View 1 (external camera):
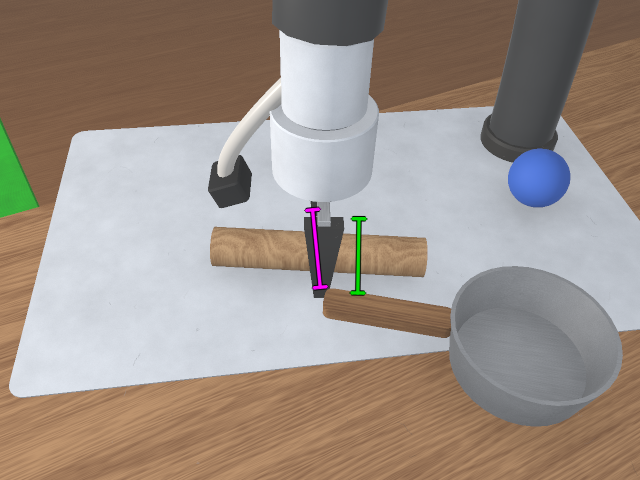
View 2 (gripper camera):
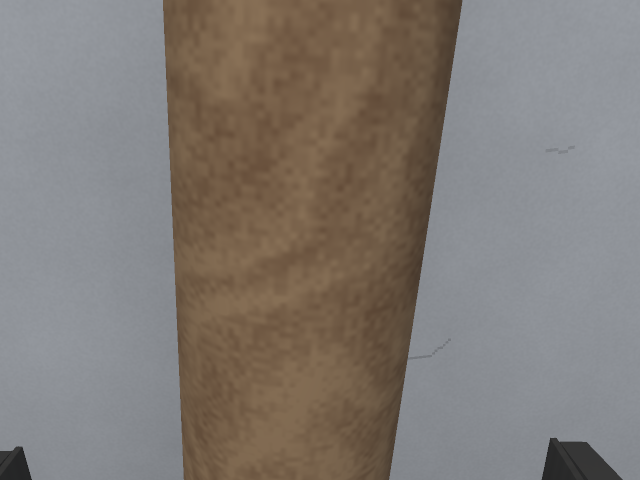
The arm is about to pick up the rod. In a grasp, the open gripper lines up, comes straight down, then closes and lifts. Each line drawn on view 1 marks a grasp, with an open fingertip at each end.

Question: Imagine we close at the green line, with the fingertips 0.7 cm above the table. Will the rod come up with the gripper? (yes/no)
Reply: yes

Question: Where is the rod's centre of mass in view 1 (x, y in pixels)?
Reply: (318, 251)
